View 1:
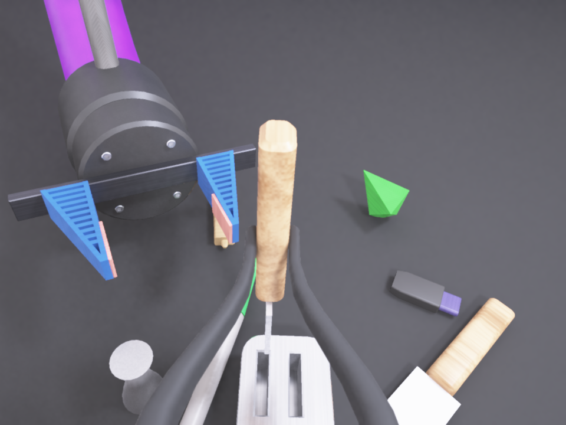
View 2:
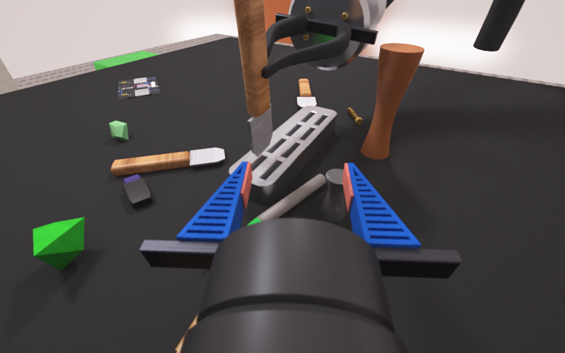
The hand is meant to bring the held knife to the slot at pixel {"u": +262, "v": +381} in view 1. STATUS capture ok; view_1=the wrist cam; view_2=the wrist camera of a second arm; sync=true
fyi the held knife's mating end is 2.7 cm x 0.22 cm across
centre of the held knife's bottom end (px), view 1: (267, 337)
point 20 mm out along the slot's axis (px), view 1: (264, 363)
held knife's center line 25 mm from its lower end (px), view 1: (269, 302)
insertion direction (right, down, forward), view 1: [-0.07, 0.69, 0.72]
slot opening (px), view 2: (271, 168)
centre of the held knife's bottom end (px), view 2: (263, 150)
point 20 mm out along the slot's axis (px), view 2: (271, 149)
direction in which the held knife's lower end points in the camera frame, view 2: [0.03, 0.72, 0.69]
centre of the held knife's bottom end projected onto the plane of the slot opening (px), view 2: (264, 174)
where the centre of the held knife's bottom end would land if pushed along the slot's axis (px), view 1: (265, 360)
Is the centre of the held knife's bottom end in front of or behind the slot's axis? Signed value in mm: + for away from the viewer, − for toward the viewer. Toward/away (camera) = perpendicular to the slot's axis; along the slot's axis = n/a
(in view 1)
10.5
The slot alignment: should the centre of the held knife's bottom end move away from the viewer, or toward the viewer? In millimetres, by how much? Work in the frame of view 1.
10.5 mm toward
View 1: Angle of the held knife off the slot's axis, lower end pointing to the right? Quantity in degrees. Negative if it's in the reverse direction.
1
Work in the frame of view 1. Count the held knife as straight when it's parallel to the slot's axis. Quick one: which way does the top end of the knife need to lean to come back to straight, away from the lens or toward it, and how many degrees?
Toward the lens, 6°
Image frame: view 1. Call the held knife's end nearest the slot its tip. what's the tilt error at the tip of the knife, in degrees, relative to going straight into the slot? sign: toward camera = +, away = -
+6°
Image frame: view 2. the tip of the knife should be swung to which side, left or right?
left
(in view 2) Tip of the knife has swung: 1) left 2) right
2
